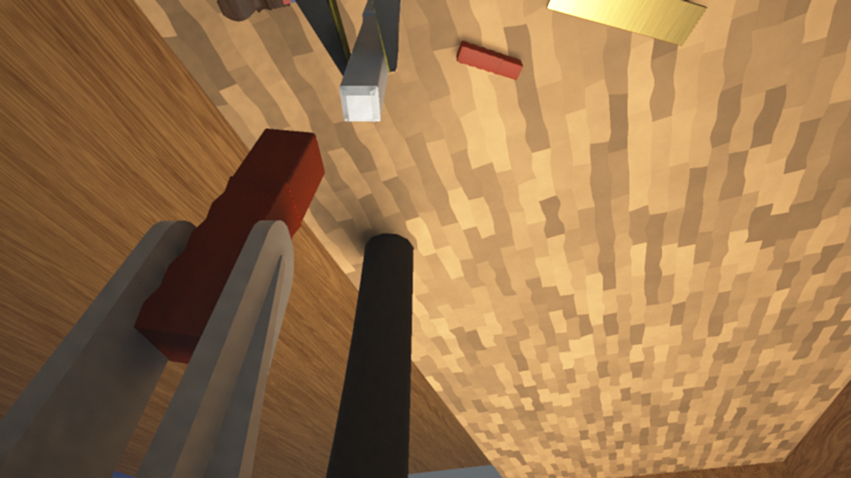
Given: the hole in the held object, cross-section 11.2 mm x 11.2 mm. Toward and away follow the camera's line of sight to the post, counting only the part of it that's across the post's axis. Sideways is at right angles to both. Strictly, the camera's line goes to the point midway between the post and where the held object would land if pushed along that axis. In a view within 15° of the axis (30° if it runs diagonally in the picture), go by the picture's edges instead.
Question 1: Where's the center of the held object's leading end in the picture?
x=296, y=151

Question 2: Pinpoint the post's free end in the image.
x=359, y=107

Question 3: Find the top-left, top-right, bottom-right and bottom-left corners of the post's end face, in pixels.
x=341, y=91, x=374, y=91, x=377, y=122, x=345, y=122

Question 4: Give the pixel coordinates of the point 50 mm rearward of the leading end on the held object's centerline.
x=214, y=294

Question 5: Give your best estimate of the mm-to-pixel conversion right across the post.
3.7

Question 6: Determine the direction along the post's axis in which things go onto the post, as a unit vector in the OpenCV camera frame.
[0.00, -0.69, 0.73]

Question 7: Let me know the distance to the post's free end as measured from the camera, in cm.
12.3 cm

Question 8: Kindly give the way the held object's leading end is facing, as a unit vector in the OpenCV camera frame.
[0.15, -0.75, 0.64]

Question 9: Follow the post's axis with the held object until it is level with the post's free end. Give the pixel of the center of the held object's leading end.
x=297, y=148

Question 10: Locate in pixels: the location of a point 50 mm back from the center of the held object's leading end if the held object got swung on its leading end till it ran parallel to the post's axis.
x=241, y=280

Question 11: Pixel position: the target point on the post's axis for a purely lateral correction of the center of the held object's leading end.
x=358, y=110

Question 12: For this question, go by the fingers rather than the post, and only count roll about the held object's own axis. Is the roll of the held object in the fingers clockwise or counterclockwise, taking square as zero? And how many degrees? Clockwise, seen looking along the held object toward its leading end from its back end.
0°

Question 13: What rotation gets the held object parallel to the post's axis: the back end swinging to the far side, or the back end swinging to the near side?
near side

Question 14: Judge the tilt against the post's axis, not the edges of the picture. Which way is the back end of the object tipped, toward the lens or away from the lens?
Away from the lens

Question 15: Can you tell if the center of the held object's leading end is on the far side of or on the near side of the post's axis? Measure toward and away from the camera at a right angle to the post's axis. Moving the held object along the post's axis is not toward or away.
far side

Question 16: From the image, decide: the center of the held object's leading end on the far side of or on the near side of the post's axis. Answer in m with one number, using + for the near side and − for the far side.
-0.020

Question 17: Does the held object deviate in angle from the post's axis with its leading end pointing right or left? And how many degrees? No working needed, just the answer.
right, 5°

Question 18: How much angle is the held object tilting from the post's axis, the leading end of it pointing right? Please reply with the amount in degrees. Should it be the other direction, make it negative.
5

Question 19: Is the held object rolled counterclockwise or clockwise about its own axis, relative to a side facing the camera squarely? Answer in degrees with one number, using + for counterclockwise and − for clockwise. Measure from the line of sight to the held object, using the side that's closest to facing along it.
35
